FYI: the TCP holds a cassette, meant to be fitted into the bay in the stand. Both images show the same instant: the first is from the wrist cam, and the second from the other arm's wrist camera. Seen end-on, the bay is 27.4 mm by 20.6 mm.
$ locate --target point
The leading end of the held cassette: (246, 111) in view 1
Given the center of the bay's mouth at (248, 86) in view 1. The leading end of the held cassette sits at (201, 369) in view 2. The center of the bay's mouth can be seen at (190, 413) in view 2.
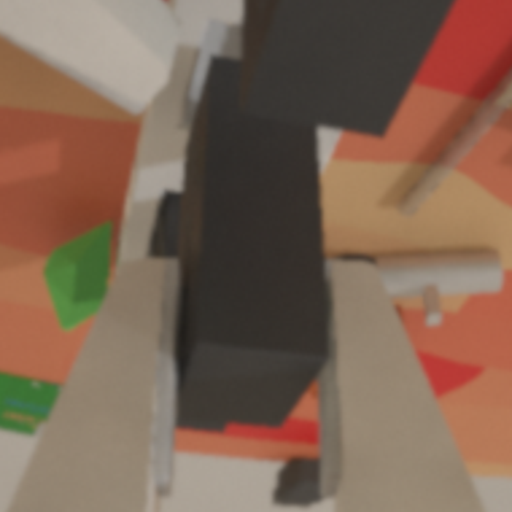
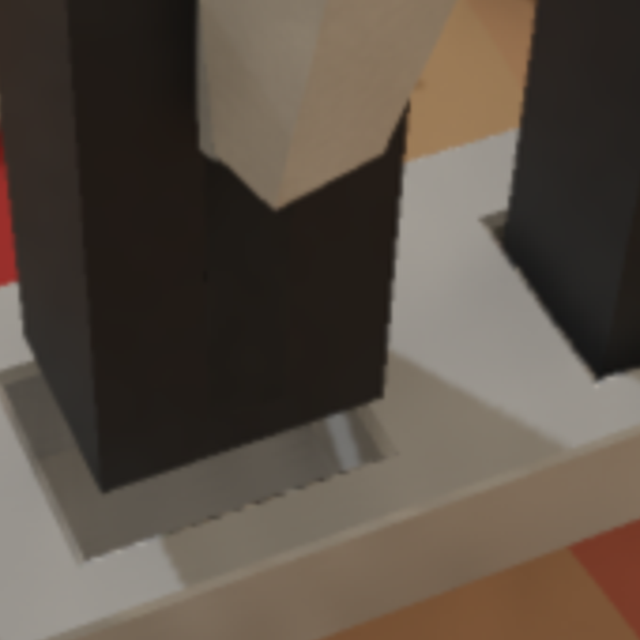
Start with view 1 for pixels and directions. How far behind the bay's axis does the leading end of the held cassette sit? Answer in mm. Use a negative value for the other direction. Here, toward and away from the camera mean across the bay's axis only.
1.1
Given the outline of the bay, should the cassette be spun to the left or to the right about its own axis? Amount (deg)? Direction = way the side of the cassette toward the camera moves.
0°
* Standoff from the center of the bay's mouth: 5.4 mm
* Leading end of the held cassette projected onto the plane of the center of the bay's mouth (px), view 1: (246, 90)
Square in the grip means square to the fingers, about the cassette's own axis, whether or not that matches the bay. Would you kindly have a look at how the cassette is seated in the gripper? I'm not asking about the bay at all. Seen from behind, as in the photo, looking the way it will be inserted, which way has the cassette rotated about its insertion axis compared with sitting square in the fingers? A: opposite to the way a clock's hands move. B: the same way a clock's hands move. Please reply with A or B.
B
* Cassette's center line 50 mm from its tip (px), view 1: (243, 353)
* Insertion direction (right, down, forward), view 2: [-0.03, 0.66, 0.75]
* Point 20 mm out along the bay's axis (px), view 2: (186, 255)
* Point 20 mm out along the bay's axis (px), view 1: (247, 167)
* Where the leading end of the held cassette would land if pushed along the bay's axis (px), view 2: (202, 409)
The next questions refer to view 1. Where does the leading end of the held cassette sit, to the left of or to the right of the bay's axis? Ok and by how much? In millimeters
Left, 0.2 mm
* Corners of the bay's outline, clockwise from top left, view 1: (208, 22), (322, 43), (282, 142), (181, 126)
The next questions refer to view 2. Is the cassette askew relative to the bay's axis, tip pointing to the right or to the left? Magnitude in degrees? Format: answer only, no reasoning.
0°
